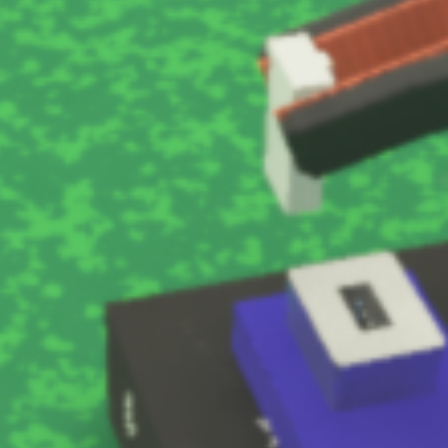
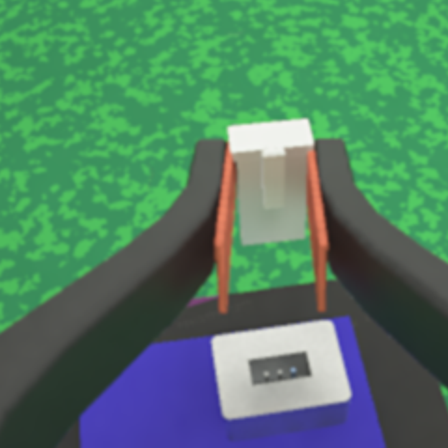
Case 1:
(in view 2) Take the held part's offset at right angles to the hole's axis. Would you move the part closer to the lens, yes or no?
Yes
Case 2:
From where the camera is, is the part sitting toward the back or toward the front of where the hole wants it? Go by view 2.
back
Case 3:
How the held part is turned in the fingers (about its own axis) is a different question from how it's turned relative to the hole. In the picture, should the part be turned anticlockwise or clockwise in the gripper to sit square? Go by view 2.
clockwise
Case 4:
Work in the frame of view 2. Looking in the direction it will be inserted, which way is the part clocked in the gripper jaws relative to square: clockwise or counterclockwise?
Counterclockwise
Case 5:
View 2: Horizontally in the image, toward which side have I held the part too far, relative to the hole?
The left.
